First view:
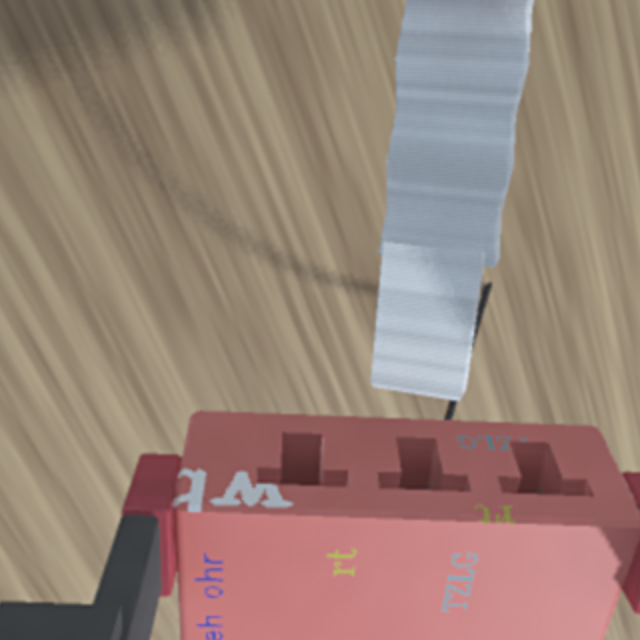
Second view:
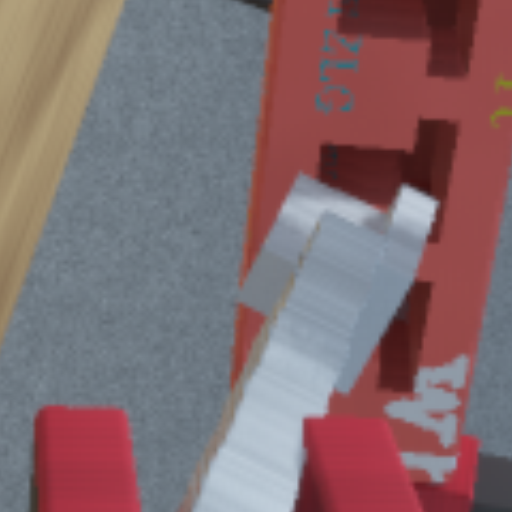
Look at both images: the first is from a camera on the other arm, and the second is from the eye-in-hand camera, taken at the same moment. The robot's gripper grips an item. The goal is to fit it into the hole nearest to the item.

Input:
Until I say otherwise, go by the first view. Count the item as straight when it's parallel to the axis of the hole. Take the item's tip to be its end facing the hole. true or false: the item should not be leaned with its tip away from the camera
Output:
false
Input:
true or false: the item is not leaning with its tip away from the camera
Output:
true
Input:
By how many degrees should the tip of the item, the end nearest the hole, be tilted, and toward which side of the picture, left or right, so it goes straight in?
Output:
2° to the left
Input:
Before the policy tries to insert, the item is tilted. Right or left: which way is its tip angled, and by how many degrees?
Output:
Right, 2 degrees
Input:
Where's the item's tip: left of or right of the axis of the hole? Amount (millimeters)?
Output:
left, 1.7 mm
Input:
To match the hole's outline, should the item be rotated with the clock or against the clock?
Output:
against
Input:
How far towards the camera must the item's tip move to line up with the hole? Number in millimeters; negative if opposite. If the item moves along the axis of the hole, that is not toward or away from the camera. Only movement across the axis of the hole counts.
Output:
4.5
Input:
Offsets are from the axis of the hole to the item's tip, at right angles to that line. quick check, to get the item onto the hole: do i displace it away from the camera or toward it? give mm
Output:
toward the camera, 4.5 mm
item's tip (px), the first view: (424, 378)
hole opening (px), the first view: (420, 462)
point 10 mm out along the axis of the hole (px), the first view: (427, 418)
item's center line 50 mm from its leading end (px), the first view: (459, 82)
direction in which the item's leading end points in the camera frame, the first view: [-0.04, 0.89, 0.45]
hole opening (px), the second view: (383, 177)
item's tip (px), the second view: (347, 224)
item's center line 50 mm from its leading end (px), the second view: (274, 400)
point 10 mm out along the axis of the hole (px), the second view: (385, 205)
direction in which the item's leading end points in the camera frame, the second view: [0.34, -0.43, 0.84]
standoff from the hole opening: 15.6 mm
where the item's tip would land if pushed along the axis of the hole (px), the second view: (345, 179)
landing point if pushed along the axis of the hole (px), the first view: (413, 448)
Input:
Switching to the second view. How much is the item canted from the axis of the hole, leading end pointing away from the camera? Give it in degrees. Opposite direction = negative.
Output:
2
